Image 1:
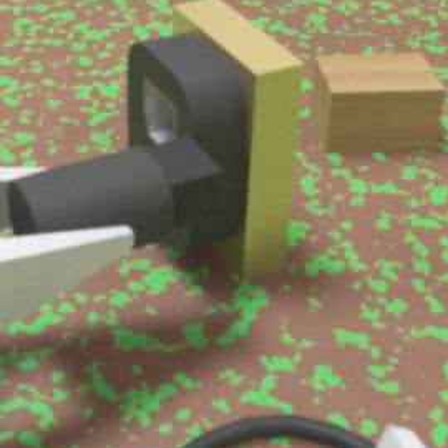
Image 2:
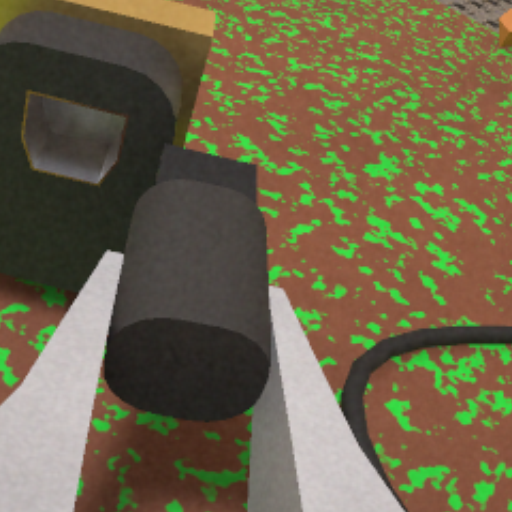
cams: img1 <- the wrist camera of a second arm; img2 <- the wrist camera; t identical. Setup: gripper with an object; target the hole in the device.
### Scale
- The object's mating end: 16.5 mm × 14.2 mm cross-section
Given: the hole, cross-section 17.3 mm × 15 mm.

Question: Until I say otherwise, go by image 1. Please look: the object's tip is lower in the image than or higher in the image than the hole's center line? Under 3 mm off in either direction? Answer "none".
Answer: Lower

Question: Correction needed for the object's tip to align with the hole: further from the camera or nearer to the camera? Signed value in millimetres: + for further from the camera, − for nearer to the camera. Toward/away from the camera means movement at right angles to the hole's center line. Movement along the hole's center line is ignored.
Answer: 18.3

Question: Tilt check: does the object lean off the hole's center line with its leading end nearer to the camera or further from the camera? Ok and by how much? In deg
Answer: Further, 0.2°

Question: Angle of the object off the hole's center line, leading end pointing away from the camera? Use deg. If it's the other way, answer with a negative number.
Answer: 0.2
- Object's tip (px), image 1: (204, 178)
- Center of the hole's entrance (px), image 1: (159, 120)
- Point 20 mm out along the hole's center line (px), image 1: (86, 137)
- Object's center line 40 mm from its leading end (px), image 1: (44, 222)
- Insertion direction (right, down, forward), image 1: [0.89, -0.21, 0.40]
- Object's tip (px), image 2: (201, 185)
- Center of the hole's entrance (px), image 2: (71, 141)
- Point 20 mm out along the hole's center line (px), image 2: (44, 206)
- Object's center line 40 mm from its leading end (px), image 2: (187, 348)
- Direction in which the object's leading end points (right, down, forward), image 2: [-0.03, -0.43, 0.90]
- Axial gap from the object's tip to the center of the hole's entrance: 0.2 mm
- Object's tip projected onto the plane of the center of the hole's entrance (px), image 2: (201, 185)
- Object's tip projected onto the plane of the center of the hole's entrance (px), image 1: (205, 177)
